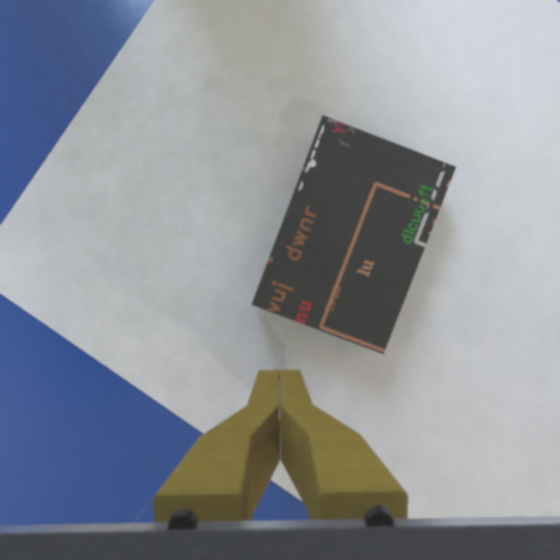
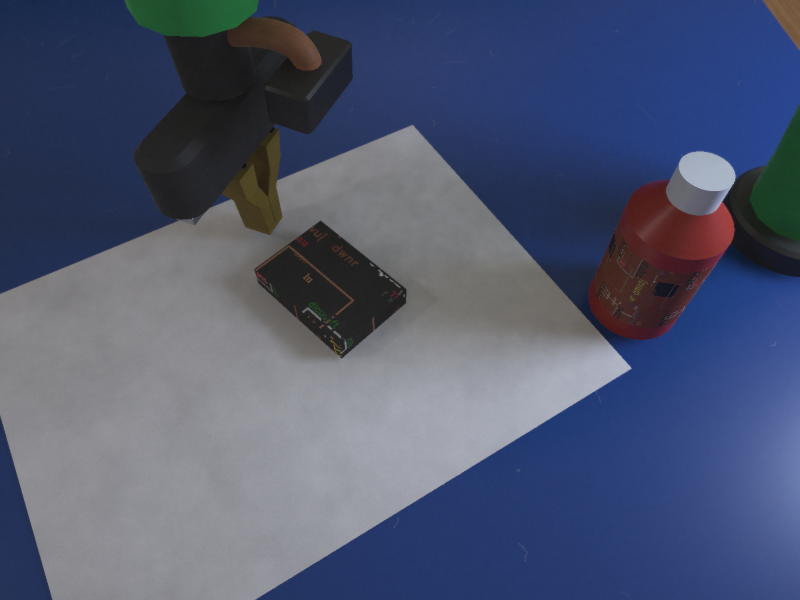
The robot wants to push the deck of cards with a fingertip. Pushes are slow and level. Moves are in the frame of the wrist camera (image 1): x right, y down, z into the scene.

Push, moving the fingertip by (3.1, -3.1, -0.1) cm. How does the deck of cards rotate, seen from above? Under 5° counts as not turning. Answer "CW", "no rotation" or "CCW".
CCW
